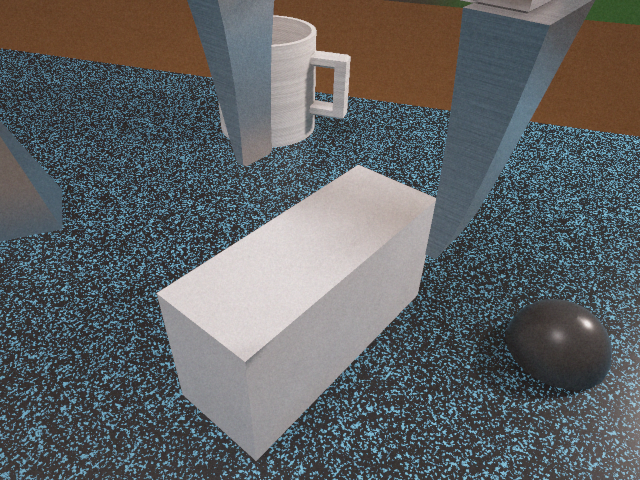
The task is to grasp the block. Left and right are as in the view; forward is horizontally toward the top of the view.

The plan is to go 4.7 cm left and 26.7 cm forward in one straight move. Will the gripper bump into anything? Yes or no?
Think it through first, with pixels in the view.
Path of the gripper's tip: [337, 197] to [269, 5]
Height above the table: 8.9 cm to 8.9 cm
Nothing is in the way.
Answer: No
